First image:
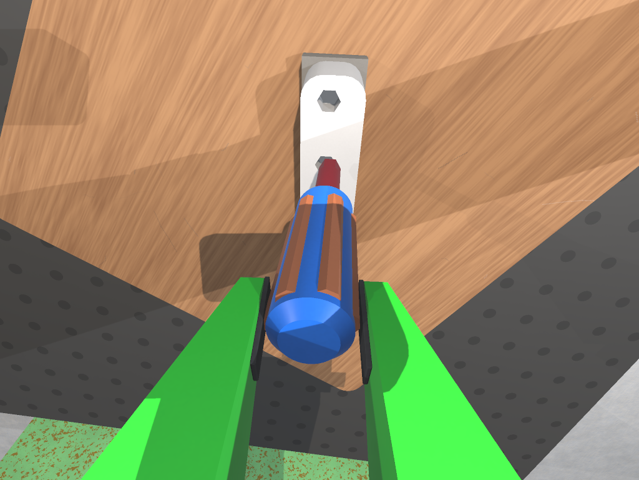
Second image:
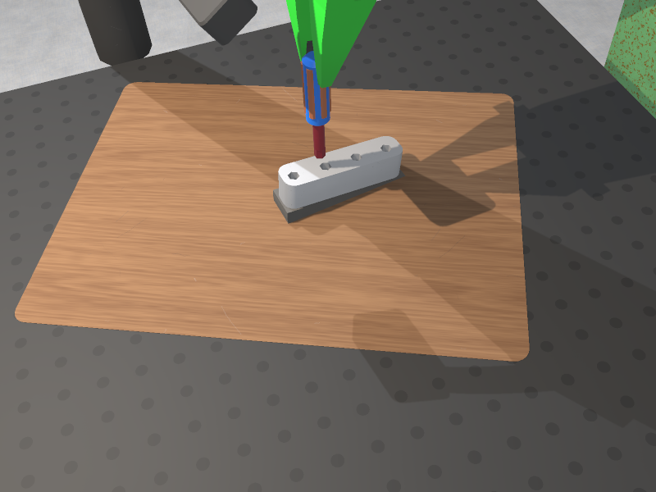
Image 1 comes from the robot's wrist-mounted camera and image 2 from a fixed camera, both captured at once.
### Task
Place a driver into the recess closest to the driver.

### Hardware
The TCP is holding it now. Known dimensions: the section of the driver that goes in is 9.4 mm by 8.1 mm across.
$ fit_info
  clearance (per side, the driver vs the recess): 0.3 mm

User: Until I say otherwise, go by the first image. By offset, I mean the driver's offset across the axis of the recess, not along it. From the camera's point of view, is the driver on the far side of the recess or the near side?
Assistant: The near side

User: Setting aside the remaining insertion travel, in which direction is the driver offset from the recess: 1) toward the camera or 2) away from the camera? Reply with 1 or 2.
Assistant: 1

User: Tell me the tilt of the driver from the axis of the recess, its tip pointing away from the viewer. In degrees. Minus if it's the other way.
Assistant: +5

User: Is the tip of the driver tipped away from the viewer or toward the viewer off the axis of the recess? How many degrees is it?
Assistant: 5° away

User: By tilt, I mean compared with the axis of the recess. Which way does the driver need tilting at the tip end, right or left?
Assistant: Left

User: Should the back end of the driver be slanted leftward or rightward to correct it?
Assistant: It should be slanted rightward.
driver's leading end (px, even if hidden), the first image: (329, 167)
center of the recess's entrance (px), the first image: (325, 165)
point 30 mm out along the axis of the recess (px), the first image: (323, 198)
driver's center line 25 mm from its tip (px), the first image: (327, 191)
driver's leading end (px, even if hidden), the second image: (320, 155)
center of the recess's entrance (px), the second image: (325, 166)
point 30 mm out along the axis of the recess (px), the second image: (326, 138)
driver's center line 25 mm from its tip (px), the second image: (318, 132)
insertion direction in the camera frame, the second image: [-0.04, 0.67, 0.74]
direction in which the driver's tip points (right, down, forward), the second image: [0.03, 0.61, 0.79]
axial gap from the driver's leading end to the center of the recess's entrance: 12 mm
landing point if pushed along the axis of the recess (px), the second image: (319, 166)
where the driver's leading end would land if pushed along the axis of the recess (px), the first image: (330, 156)
